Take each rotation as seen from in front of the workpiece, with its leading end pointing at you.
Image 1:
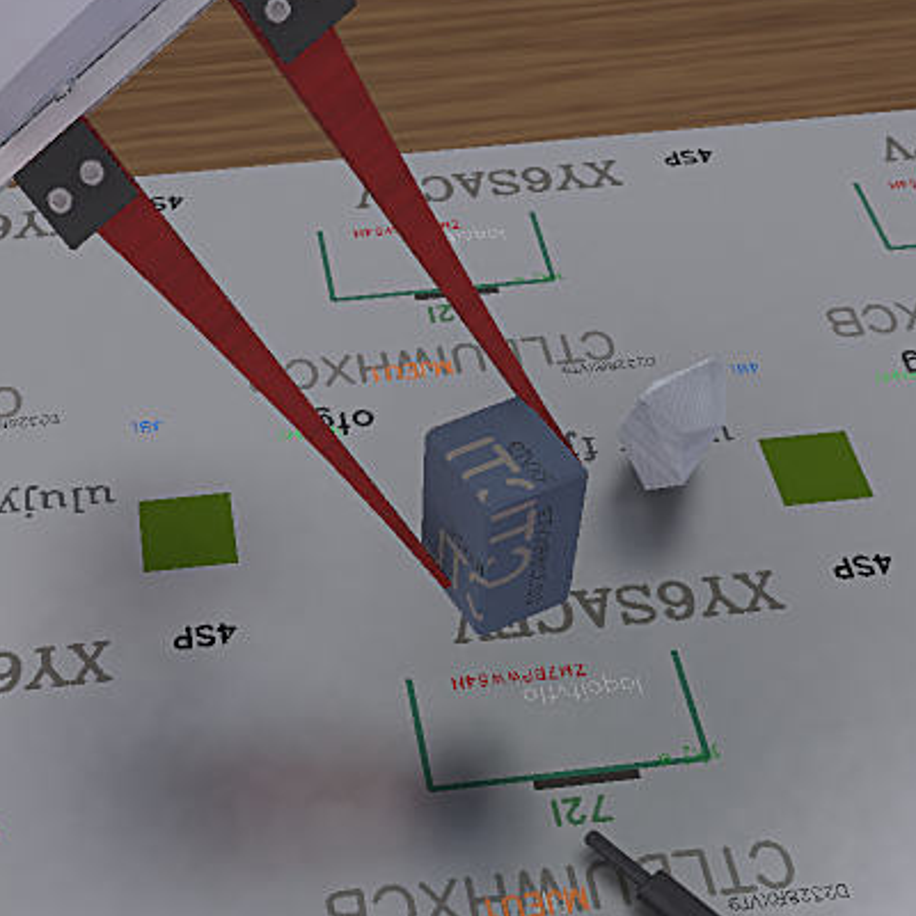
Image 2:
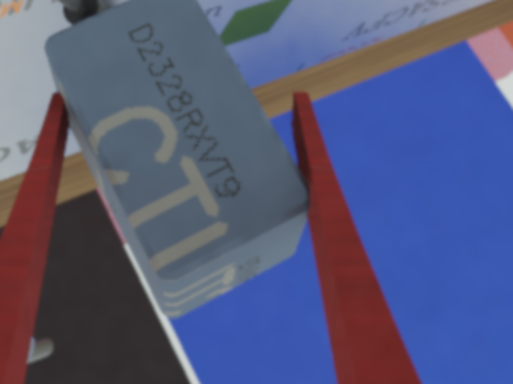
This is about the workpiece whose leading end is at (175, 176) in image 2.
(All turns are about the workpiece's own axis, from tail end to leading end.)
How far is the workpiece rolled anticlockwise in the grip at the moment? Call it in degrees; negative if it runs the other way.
-28
